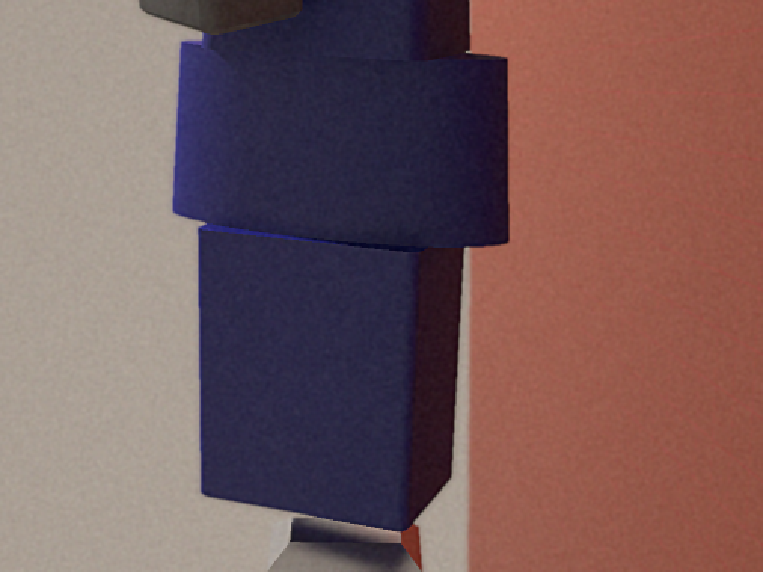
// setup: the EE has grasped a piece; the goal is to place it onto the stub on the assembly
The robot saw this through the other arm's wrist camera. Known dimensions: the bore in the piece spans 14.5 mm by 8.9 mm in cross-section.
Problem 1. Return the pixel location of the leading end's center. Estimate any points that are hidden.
(328, 487)
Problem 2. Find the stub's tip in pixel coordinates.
(345, 529)
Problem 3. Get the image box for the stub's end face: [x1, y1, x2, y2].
[289, 516, 401, 543]
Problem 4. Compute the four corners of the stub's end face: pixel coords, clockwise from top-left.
(291, 516), (399, 518), (401, 543), (289, 542)
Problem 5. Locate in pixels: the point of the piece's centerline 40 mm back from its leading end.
(338, 29)
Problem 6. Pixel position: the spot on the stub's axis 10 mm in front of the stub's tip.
(347, 433)
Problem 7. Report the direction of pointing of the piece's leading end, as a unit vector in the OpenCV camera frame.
[-0.03, 0.94, 0.33]
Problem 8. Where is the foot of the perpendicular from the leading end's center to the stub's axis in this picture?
(346, 487)
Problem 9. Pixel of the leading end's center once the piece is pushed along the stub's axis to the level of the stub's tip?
(328, 529)
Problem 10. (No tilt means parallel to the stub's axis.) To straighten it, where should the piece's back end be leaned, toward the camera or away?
It should be leaned toward the camera.
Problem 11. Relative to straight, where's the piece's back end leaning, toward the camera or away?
It's leaning away from the camera.
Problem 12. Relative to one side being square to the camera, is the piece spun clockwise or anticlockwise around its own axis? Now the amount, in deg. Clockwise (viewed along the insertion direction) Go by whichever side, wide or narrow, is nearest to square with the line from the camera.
clockwise, 21°
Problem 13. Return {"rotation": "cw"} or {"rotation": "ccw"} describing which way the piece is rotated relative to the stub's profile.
{"rotation": "cw"}
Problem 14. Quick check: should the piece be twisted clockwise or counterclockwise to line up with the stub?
counterclockwise
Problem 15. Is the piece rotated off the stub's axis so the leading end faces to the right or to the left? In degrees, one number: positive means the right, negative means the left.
-1
